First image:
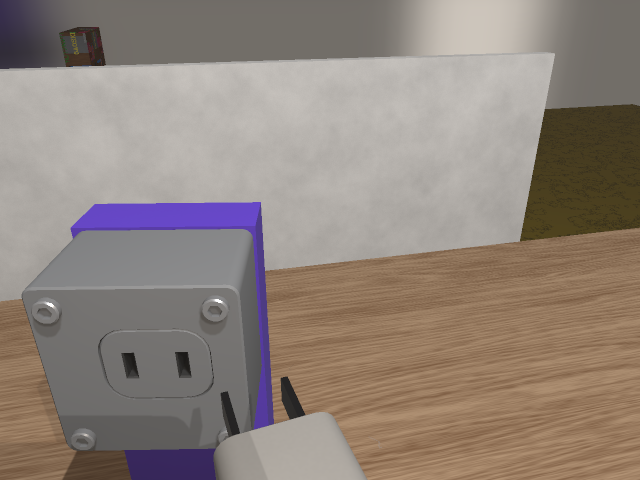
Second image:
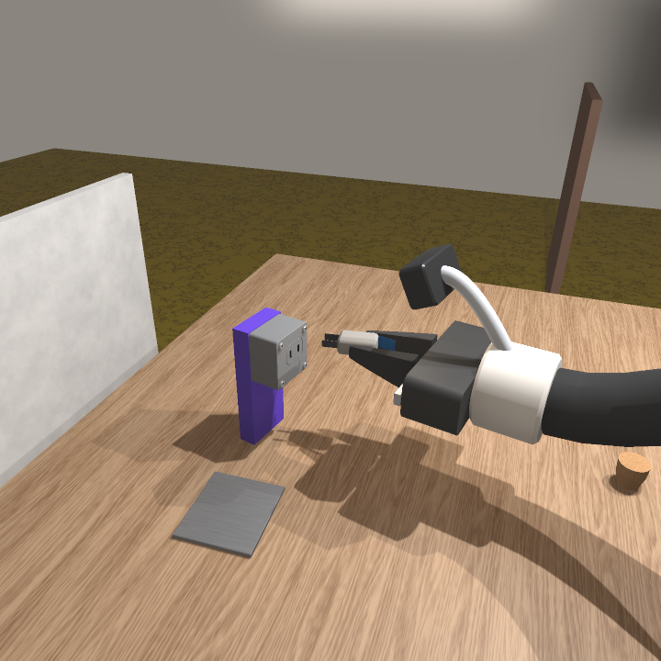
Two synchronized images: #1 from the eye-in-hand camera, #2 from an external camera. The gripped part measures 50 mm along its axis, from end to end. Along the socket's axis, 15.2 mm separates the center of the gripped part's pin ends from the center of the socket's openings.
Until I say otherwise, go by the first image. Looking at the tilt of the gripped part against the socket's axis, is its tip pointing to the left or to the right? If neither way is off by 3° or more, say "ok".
left
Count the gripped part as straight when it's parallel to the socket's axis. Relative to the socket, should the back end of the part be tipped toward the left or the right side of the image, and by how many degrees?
Toward the left side, 18 degrees
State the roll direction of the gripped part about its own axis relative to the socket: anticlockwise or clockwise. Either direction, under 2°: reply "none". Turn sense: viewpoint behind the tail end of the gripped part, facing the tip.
none
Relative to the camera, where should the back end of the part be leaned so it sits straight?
Away from the camera
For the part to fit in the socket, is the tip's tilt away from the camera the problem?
Yes
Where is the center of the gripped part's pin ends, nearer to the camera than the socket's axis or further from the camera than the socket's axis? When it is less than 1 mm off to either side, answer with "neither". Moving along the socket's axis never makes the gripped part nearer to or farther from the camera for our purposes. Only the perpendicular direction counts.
nearer
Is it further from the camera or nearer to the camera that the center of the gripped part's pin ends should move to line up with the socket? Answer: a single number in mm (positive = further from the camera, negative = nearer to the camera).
12.0
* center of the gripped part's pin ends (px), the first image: (255, 394)
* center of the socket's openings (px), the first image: (156, 365)
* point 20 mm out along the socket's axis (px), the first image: (130, 430)
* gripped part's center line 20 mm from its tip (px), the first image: (282, 469)
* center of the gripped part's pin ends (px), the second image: (323, 339)
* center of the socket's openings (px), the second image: (294, 351)
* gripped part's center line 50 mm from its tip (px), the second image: (376, 345)
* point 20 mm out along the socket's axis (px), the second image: (313, 357)
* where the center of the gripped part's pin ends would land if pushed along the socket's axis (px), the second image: (309, 335)
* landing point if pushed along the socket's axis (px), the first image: (261, 349)
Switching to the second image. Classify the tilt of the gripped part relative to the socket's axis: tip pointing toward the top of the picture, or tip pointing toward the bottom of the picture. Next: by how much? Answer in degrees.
down, 11°
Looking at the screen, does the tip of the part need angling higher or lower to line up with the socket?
Higher
